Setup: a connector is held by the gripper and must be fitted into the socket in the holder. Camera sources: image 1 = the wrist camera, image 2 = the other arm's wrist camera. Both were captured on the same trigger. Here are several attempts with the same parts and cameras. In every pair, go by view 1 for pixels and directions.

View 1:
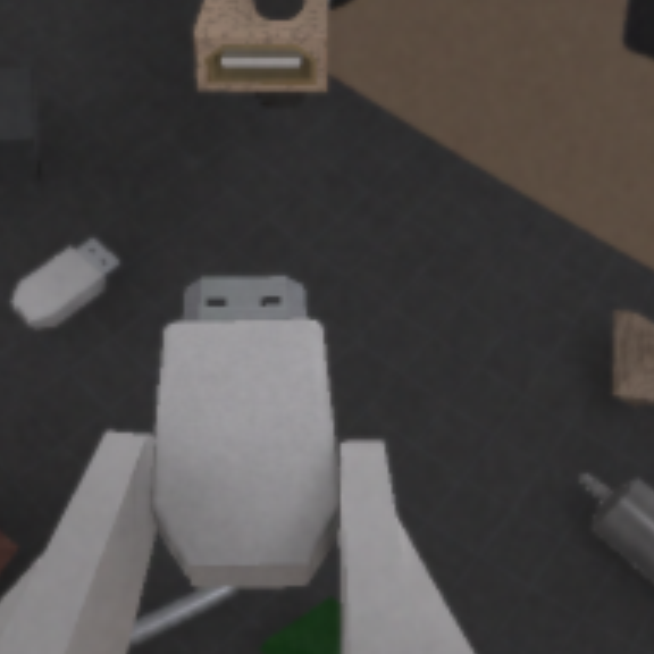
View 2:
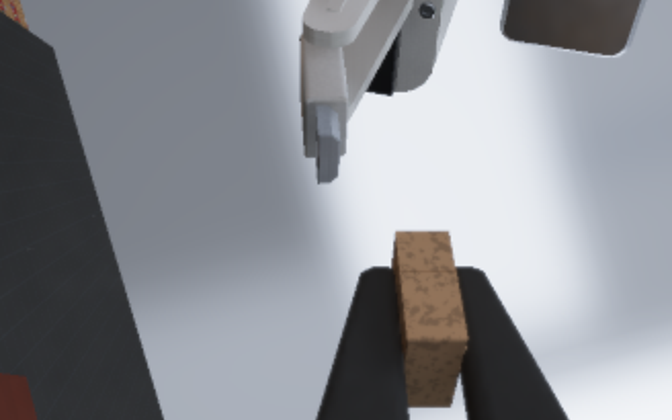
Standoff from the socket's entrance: 30.0 mm

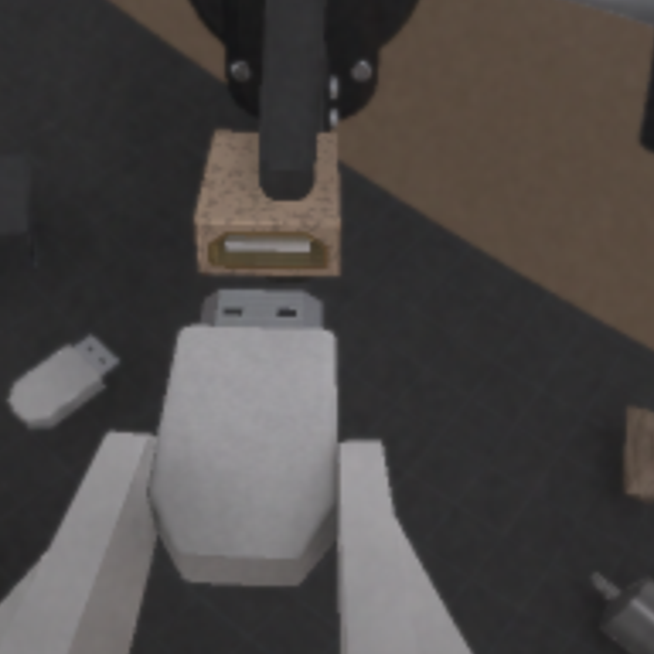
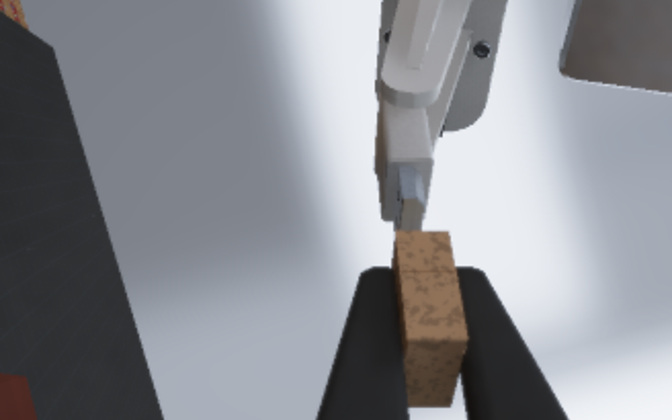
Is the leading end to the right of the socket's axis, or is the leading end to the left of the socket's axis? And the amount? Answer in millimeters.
Left, 0.1 mm
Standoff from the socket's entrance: 10.5 mm

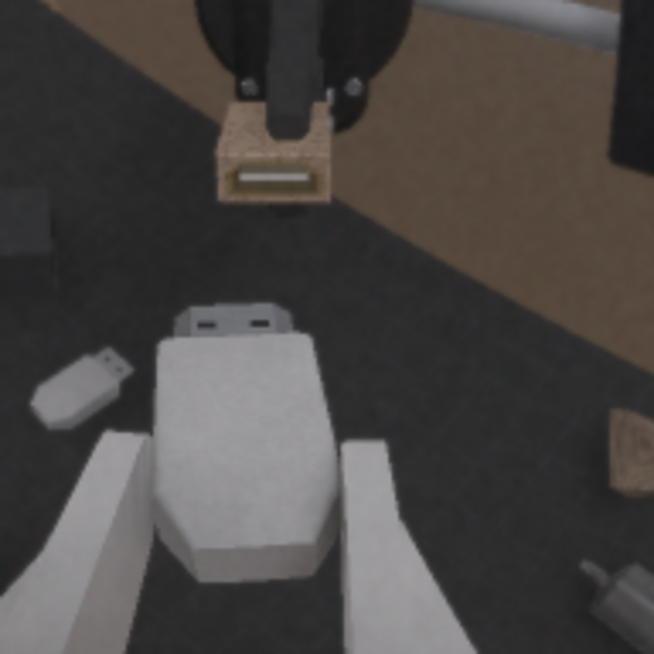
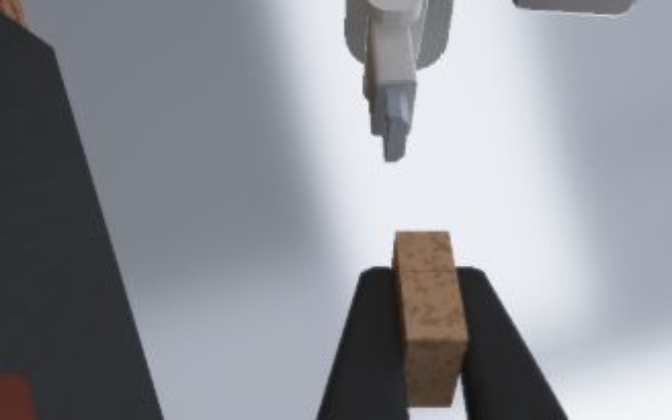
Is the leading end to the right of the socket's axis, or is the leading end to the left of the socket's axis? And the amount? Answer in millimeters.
Left, 2.8 mm
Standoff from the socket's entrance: 39.1 mm
